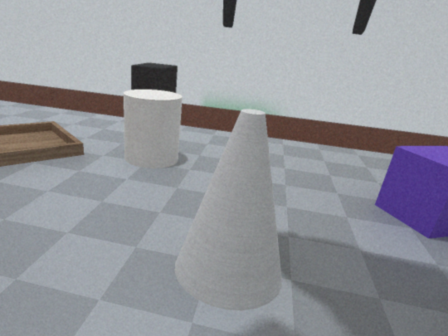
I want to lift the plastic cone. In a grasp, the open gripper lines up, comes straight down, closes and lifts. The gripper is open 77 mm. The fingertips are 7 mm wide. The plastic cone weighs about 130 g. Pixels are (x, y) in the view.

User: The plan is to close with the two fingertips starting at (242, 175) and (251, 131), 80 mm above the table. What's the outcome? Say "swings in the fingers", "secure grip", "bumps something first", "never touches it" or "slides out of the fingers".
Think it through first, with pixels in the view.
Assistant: Way in: clear.
The fingers overlap it by 20 mm from their tips.
Width at the pads: 22 mm
Once gripped, the pads press on it about 15° from head-on.
Weight: about 130 g
Center of mass: (234, 230), 1 mm horizontally from the middle of where it's gripped
The pads can hold that.
Answer: secure grip
